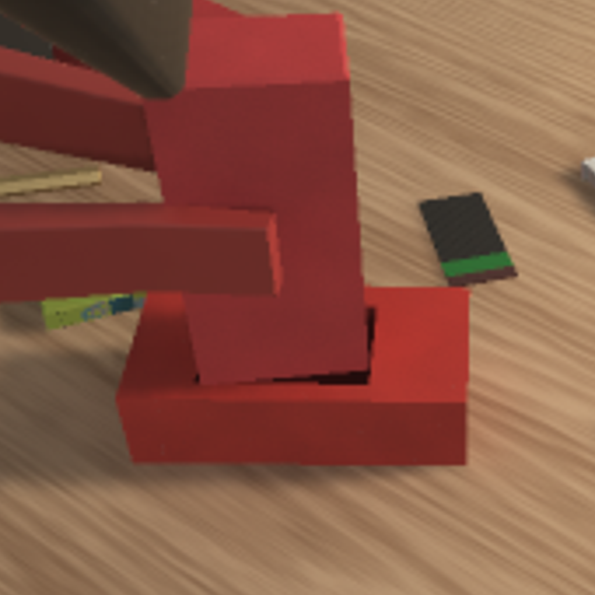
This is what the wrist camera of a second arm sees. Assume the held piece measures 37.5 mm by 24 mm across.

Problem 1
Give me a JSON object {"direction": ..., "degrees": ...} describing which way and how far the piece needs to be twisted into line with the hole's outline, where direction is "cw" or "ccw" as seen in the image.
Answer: {"direction": "cw", "degrees": 8}

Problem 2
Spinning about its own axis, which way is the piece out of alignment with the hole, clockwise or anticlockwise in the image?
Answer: It's out anticlockwise.

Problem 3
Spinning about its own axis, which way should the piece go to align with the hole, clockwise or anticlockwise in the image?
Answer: It should go clockwise.

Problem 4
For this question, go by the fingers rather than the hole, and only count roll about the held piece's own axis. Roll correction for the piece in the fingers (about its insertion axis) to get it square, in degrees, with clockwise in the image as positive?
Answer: 15°
